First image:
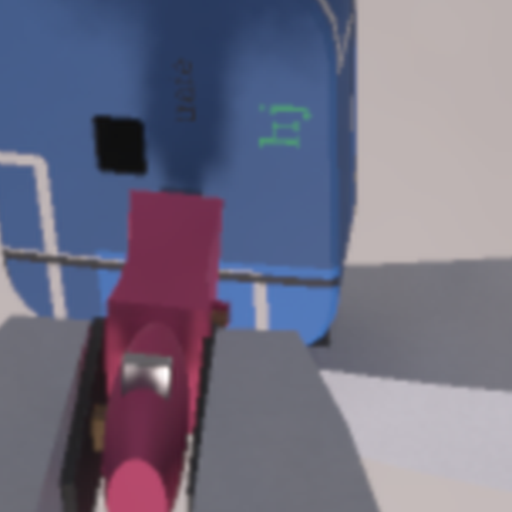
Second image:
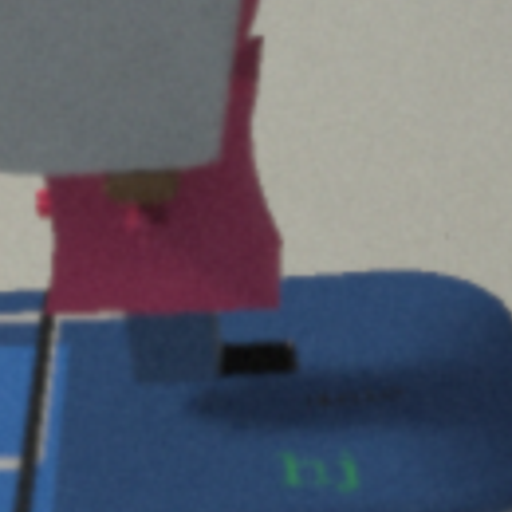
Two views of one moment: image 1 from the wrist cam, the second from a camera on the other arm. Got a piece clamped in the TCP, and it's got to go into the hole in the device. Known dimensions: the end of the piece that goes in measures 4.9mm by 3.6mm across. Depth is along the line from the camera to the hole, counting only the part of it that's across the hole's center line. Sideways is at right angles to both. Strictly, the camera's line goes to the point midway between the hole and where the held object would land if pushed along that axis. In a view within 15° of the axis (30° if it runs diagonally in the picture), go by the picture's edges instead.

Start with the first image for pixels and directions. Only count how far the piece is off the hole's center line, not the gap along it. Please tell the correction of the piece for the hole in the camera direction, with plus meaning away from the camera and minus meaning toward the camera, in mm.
-2 mm

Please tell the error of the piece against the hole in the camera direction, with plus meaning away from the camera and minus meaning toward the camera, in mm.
+2 mm

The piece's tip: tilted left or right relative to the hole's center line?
left

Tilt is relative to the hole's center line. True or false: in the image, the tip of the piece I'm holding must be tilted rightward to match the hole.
True

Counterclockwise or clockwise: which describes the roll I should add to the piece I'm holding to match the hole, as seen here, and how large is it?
Counterclockwise, 6°.
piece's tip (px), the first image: (180, 210)
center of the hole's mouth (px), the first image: (119, 145)
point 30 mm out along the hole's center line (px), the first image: (11, 377)
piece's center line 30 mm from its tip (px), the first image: (140, 477)
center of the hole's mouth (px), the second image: (249, 358)
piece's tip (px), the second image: (179, 366)
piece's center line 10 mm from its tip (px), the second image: (159, 220)
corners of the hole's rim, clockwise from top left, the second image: (204, 345), (292, 340), (297, 371), (205, 377)
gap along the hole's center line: 3 mm
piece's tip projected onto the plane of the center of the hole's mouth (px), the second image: (182, 405)
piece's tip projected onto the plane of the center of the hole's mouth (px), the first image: (187, 192)

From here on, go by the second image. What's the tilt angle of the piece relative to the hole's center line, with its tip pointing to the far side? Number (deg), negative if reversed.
7

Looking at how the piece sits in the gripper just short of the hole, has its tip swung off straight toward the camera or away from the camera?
Its tip has swung 7° away from the camera.

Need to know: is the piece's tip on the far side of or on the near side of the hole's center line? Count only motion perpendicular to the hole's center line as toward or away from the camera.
near side

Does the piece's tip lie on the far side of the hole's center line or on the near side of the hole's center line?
near side
